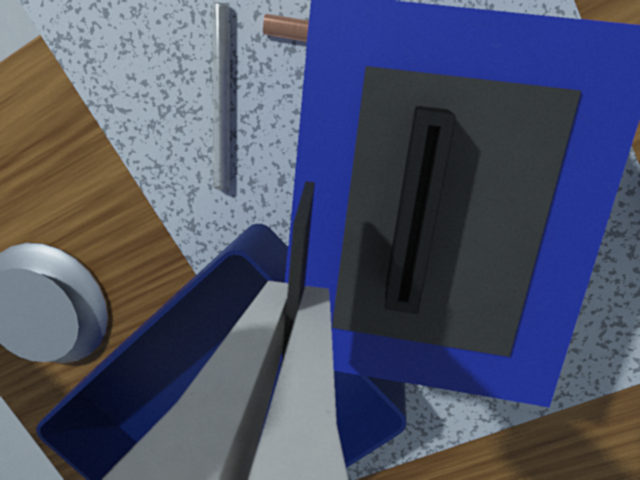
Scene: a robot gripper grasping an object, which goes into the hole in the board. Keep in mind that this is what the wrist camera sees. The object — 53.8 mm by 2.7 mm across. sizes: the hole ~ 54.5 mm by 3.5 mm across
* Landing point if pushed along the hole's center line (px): (306, 259)
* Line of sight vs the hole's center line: 17°
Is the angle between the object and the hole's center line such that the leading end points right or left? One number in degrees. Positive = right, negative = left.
-6
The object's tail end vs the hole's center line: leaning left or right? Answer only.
Right
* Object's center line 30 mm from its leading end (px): (293, 317)
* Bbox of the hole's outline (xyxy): [397, 124, 441, 302]
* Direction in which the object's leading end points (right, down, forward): [0.04, -0.33, 0.94]
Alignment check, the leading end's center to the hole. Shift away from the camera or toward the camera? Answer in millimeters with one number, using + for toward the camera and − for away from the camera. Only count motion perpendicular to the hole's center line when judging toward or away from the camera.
19.5
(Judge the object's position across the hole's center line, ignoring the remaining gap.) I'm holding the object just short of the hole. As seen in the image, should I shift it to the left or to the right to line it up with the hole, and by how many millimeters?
To the right, 30.7 mm
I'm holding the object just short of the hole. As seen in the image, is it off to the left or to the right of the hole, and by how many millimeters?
To the left, 30.7 mm
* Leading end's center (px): (301, 269)
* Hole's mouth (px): (417, 219)
